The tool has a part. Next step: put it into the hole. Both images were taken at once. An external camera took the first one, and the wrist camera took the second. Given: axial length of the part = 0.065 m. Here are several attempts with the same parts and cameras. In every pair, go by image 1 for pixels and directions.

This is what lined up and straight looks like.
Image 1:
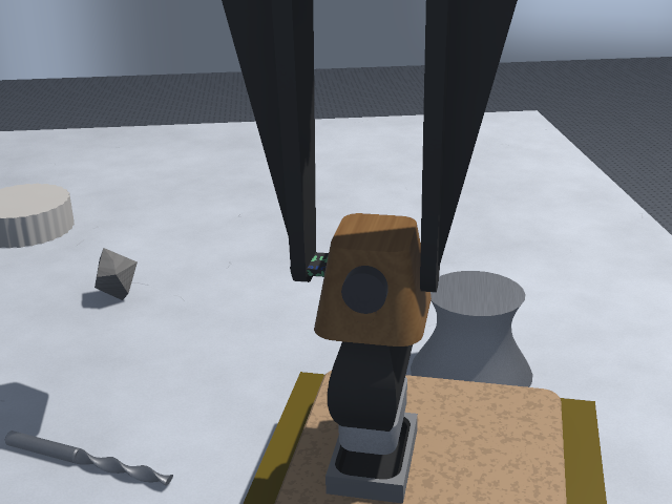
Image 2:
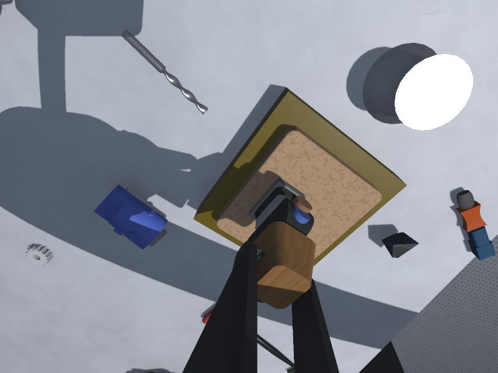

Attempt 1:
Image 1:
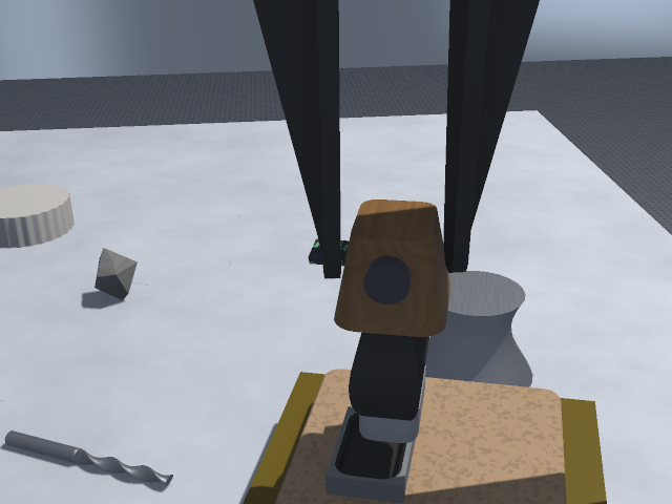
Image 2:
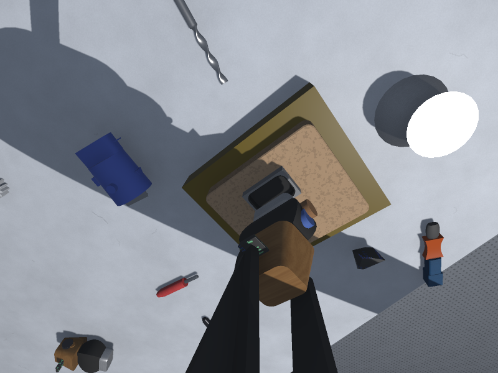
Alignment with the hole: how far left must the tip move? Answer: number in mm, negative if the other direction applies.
5.8
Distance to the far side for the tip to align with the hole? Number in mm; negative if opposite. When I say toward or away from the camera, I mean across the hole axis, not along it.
0.6
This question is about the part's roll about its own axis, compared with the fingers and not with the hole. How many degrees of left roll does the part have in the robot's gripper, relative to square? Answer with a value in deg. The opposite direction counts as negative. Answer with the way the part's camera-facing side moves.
15
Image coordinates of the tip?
(393, 411)

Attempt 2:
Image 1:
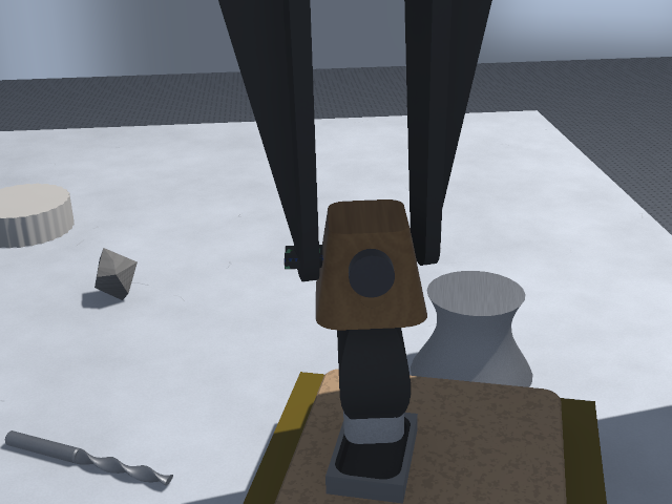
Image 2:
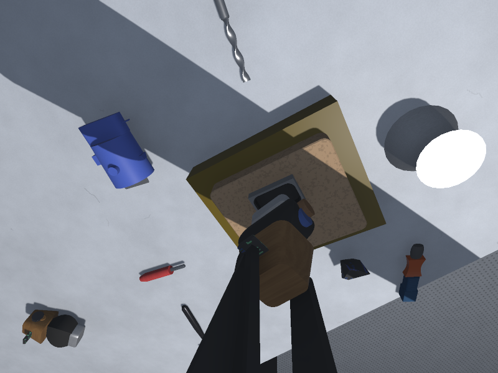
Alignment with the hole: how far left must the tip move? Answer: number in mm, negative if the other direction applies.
-0.5
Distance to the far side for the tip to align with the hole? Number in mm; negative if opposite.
2.4
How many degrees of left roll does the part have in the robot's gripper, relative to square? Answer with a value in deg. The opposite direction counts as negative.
13
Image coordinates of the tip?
(372, 415)
